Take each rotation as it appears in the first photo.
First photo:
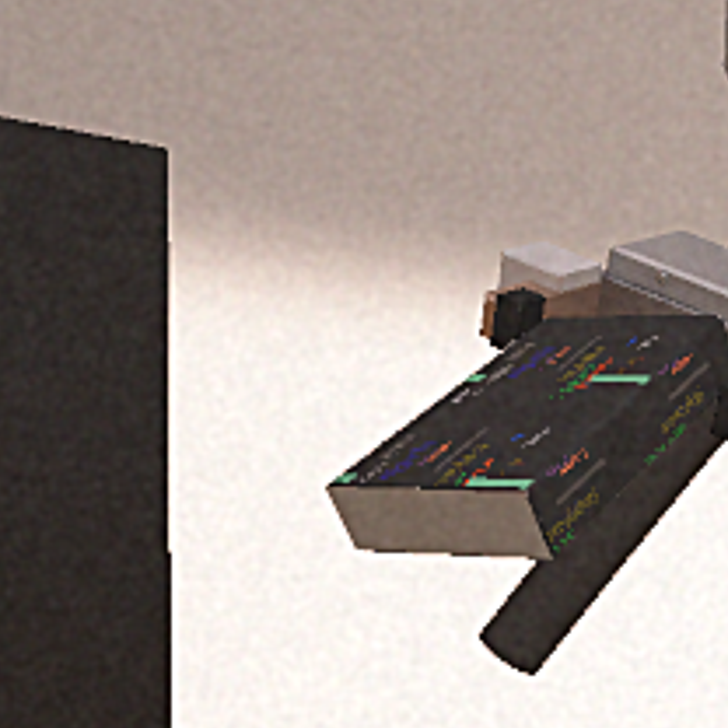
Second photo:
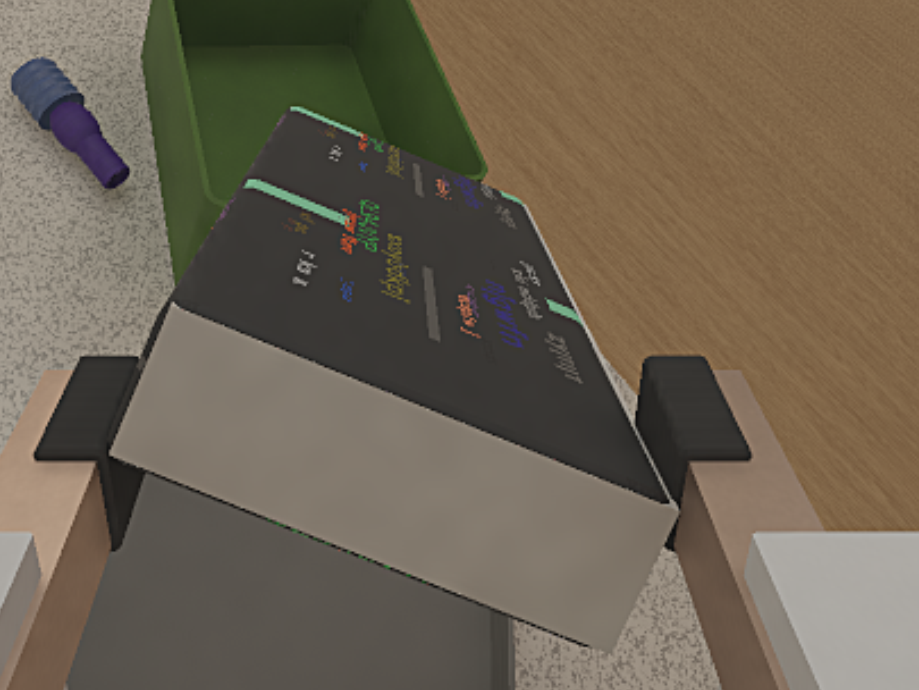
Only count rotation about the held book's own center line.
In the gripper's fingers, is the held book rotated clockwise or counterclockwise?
Counterclockwise
